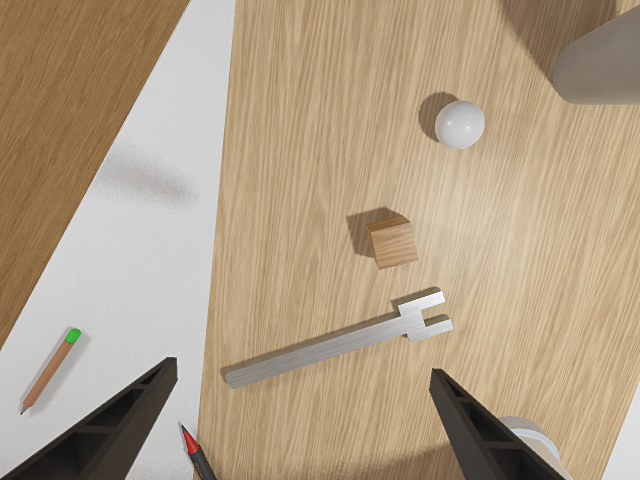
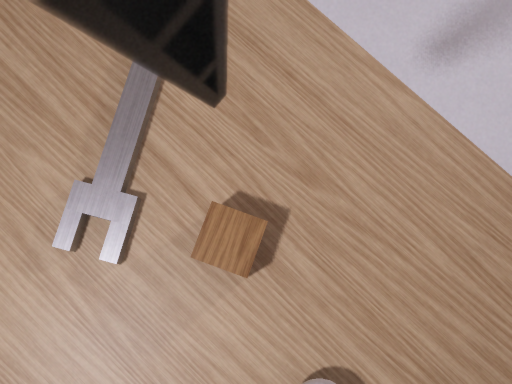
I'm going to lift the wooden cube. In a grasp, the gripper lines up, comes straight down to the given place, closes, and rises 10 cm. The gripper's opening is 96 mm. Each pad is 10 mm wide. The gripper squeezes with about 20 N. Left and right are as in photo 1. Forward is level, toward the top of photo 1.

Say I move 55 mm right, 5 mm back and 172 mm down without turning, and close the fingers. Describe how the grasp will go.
It's held firmly, and lifts cleanly.

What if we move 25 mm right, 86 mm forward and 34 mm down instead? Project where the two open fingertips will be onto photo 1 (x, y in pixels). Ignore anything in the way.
[248, 135] and [480, 148]

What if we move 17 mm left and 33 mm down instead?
[164, 328] and [373, 338]
